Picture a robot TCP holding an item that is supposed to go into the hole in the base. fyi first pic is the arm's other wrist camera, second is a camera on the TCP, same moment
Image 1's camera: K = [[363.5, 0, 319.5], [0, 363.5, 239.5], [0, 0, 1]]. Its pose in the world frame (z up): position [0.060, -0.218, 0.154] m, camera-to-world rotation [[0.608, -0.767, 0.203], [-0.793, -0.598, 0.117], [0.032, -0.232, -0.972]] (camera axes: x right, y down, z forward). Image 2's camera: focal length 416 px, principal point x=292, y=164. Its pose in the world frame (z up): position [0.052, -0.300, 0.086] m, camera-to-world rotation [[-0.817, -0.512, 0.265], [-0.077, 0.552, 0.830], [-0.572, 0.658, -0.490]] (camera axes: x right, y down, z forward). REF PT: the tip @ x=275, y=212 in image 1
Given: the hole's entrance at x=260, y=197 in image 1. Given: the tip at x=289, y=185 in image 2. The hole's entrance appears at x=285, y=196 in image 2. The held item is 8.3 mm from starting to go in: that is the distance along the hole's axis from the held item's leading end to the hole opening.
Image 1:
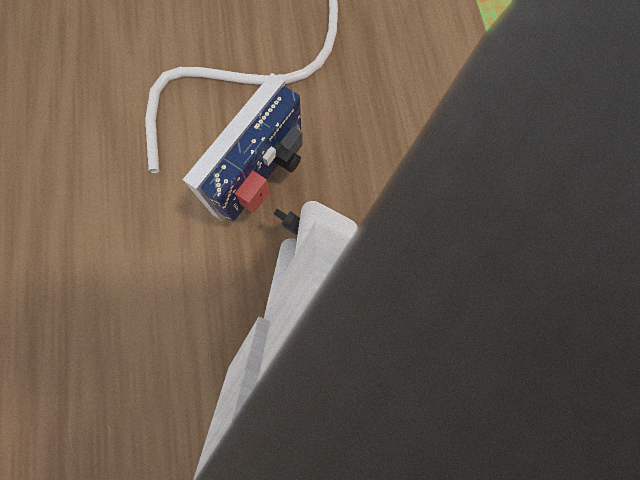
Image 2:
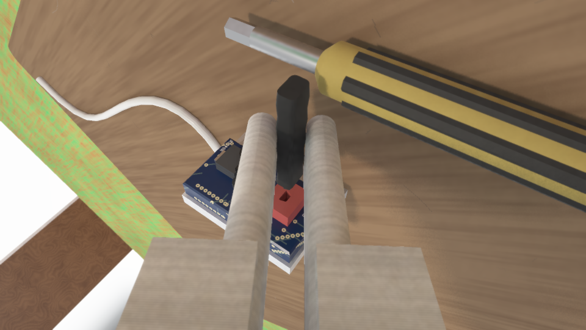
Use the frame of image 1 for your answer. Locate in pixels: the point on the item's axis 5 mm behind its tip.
x=286, y=219
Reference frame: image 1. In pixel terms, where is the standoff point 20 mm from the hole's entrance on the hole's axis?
x=303, y=226
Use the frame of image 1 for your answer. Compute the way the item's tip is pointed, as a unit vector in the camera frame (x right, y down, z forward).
[-0.83, -0.55, 0.11]
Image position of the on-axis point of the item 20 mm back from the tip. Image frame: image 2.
x=290, y=148
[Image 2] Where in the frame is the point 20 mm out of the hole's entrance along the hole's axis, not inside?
x=286, y=162
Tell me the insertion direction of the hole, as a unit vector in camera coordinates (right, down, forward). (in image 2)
[-0.03, 0.58, 0.81]
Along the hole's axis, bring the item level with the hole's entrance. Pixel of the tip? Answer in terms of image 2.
x=288, y=198
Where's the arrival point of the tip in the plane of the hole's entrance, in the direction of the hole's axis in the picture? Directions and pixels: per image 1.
x=257, y=200
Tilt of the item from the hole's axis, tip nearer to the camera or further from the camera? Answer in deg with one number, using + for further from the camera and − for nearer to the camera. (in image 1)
0
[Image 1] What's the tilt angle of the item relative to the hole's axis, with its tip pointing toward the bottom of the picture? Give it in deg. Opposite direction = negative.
0
